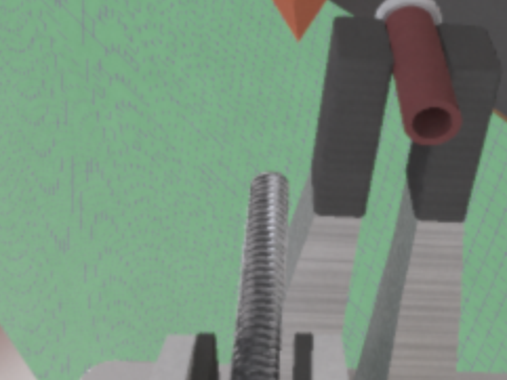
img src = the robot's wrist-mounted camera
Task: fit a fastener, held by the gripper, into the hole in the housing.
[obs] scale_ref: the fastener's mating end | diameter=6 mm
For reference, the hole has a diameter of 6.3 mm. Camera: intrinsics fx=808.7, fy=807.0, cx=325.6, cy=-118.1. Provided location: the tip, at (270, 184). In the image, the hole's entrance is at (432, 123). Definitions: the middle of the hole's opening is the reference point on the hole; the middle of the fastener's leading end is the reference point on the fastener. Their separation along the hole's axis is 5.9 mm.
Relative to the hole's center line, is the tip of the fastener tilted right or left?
Right
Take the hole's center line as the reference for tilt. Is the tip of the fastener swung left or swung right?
It's swung right.
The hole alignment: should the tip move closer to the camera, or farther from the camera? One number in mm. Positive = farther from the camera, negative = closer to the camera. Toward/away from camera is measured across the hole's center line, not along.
-2.8
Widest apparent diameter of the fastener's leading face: 39 px
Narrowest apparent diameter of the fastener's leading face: 29 px
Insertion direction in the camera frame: [-0.05, -0.44, 0.90]
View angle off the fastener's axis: 47°
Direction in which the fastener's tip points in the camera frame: [0.00, -0.44, 0.90]
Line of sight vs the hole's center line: 44°
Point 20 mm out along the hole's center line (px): (458, 231)
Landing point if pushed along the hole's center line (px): (270, 154)
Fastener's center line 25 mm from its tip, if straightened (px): (267, 346)
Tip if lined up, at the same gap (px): (439, 151)
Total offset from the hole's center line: 25.3 mm
